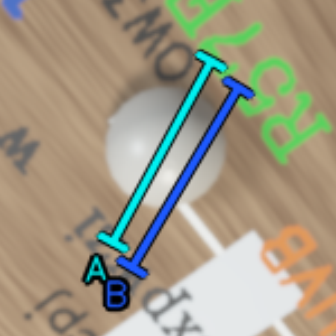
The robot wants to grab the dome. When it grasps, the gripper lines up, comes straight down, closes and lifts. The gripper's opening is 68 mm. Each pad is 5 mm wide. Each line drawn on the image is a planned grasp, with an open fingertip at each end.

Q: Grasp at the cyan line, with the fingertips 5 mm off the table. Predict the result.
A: It's held firmly, and lifts cleanly.
